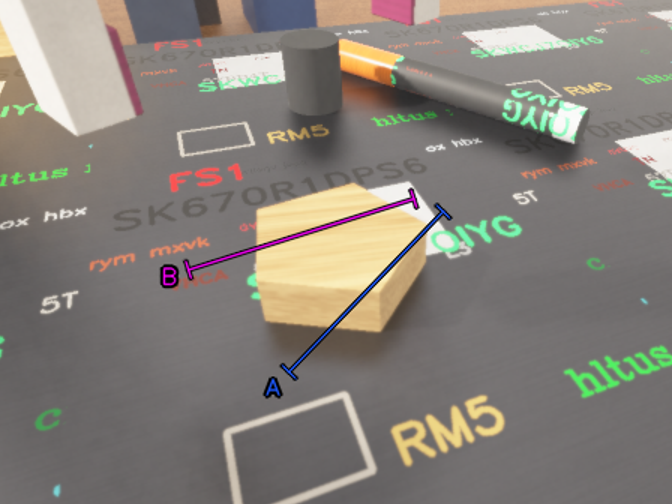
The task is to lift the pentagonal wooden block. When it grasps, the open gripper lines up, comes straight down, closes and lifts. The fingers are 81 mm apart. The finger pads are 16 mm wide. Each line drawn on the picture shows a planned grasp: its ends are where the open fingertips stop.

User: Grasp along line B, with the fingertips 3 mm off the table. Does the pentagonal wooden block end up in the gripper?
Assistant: Yes.
